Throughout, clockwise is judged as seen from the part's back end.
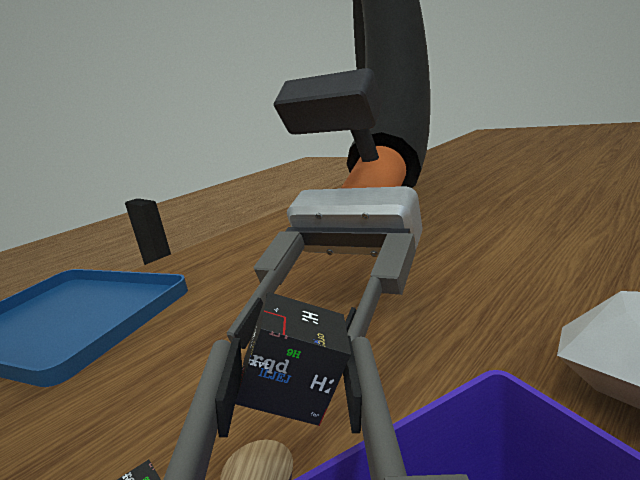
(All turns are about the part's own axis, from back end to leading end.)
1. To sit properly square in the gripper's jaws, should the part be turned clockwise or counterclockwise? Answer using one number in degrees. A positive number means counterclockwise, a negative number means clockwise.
20
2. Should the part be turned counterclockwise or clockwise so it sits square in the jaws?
Counterclockwise
